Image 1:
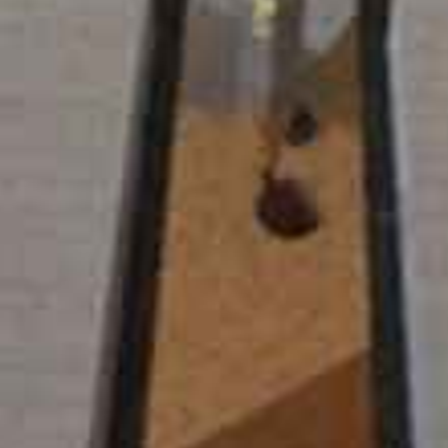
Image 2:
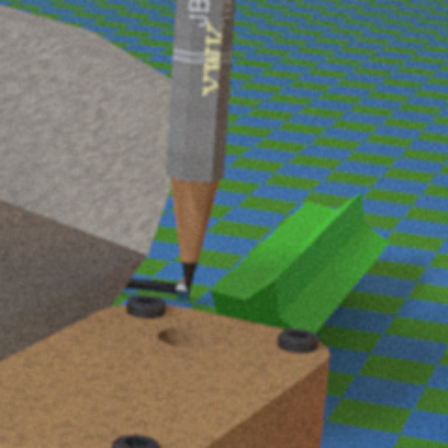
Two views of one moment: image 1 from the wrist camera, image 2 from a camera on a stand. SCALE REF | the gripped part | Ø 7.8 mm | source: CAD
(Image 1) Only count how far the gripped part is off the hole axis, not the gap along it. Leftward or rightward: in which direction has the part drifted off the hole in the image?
Leftward

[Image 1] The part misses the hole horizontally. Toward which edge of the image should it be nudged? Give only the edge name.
right

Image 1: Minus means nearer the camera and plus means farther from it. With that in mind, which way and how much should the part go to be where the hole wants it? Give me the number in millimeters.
+3 mm

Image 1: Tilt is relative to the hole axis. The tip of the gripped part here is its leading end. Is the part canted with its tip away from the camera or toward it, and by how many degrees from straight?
Tip toward the camera, 4°

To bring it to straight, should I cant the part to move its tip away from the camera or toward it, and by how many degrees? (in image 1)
Tip away from the camera, 4°

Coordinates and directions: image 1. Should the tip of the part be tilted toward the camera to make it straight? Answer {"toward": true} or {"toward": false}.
{"toward": false}
